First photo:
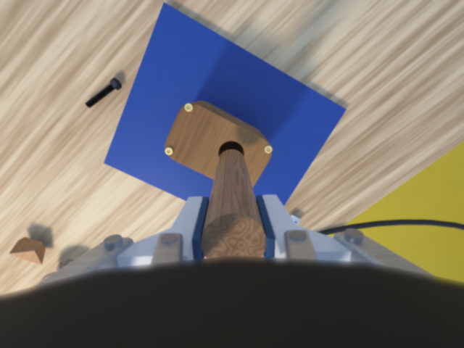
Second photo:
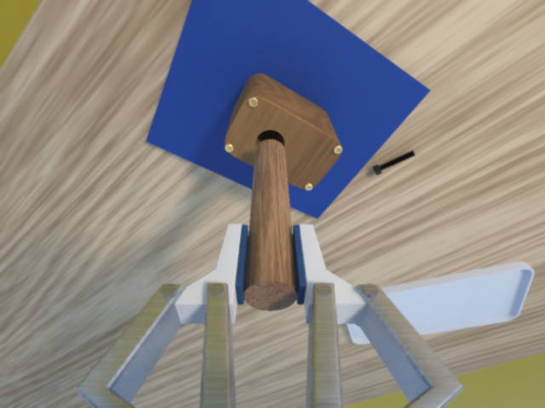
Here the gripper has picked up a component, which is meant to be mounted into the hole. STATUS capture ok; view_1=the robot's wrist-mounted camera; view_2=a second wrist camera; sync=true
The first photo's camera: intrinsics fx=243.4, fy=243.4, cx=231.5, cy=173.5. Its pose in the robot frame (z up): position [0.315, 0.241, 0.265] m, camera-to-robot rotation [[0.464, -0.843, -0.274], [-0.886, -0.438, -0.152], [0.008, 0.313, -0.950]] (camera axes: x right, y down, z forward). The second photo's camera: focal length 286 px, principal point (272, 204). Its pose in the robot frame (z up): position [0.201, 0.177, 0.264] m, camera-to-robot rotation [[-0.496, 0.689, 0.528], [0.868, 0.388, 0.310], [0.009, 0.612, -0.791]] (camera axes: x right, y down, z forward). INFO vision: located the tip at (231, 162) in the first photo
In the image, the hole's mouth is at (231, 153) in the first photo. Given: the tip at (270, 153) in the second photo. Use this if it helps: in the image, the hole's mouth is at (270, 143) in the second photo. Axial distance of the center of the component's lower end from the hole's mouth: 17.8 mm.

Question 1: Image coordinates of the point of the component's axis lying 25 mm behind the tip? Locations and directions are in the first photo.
(231, 172)
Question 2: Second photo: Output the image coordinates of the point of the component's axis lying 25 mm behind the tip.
(270, 175)
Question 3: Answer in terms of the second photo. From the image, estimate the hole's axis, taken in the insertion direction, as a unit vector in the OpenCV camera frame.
[-0.01, -0.61, 0.79]
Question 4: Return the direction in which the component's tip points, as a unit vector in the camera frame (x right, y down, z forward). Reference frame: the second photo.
[-0.01, -0.64, 0.77]
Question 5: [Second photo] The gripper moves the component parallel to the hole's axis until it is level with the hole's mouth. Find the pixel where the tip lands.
(270, 140)
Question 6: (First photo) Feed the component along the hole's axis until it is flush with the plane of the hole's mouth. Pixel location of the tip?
(231, 156)
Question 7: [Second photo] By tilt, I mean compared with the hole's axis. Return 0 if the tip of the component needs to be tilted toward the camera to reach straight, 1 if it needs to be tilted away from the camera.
1
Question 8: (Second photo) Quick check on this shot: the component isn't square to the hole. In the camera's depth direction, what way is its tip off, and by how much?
Toward the camera, 2°
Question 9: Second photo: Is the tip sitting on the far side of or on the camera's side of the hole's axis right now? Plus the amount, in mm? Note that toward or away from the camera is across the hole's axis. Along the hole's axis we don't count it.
2.1 mm to the camera's side
